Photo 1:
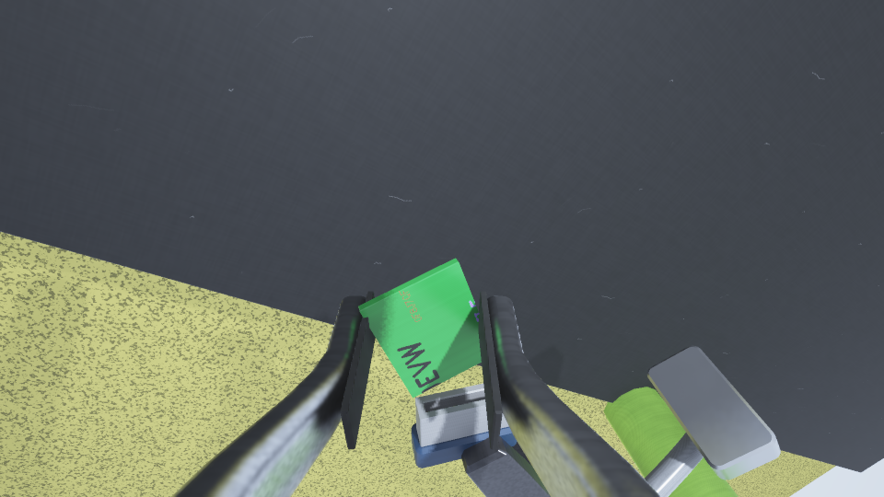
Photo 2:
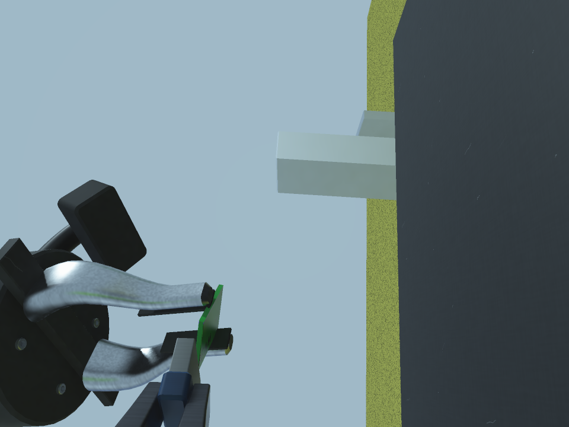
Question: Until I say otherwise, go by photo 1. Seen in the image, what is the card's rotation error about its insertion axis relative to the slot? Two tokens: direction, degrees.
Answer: anticlockwise 5

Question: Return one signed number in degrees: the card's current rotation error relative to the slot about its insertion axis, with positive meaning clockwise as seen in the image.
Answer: -5

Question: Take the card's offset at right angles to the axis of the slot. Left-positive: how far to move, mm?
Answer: -4.4 mm

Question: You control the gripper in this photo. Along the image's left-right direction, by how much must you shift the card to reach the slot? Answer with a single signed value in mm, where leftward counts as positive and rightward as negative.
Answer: -4.4 mm

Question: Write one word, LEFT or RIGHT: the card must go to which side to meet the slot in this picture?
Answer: RIGHT

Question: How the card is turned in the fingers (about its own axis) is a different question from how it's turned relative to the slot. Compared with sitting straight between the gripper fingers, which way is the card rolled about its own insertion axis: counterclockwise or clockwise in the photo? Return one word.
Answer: counterclockwise

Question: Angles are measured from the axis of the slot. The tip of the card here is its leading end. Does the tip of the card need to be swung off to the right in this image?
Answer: No.
